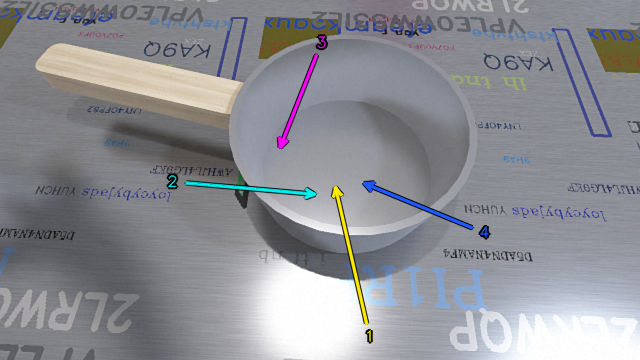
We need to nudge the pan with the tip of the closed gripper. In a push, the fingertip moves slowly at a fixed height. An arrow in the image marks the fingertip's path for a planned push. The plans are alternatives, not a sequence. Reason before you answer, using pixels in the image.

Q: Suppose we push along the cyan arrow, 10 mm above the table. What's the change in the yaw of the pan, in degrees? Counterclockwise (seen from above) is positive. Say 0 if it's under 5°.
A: Center of mass: (331, 147)
Path: (186, 182) to (314, 194)
Looking along the push, its line passes 26 mm right of the center of mass.
Pushing on the right turns it counterclockwise.
Answer: 20

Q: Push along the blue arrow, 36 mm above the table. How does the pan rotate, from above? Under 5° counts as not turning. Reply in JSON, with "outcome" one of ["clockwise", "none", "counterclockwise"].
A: Center of mass: (331, 147)
Path: (471, 227) to (364, 183)
Looking along the push, its line passes 23 mm left of the center of mass.
Pushing on the left turns it clockwise.
Answer: {"outcome": "clockwise"}
